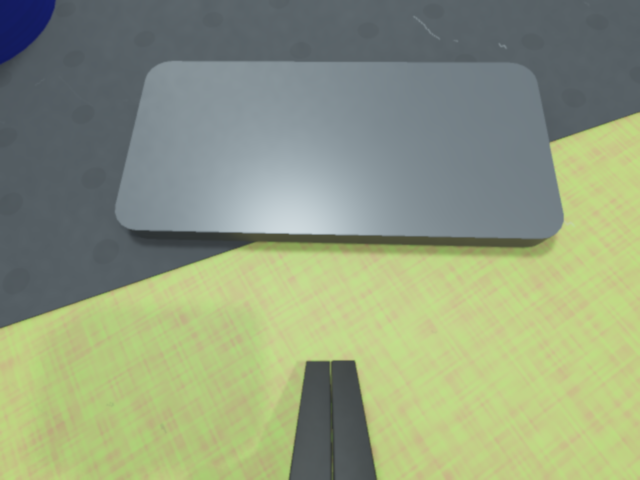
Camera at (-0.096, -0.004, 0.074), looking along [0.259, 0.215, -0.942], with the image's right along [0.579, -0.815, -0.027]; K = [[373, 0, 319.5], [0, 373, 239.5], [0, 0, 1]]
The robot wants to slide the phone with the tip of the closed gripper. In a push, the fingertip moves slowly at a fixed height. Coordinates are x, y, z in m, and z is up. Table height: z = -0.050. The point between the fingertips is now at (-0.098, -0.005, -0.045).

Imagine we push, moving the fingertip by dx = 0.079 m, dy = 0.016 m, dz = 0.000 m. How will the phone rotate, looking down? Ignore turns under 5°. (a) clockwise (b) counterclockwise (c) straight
b

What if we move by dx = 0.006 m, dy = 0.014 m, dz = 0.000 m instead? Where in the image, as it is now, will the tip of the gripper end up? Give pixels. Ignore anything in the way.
(305, 335)

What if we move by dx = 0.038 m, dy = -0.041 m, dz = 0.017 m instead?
(546, 350)
